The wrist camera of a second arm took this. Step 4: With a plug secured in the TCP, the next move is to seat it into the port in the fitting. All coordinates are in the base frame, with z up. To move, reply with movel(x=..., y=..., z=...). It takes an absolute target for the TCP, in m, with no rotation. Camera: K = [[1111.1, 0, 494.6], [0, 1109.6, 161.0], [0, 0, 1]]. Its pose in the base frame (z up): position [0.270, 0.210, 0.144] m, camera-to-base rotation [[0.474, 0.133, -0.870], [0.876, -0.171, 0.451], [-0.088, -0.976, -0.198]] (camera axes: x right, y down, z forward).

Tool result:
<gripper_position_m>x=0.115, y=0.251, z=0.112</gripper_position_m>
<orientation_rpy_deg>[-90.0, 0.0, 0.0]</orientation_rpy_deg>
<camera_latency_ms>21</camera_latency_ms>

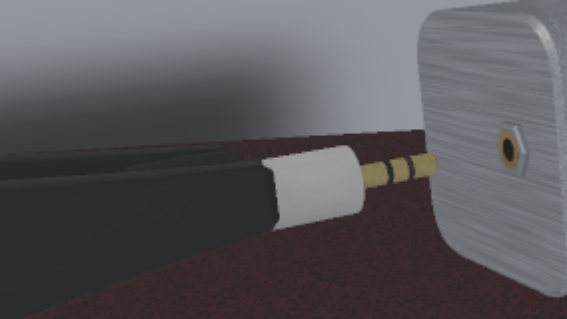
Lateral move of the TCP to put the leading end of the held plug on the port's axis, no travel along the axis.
movel(x=0.115, y=0.251, z=0.112)
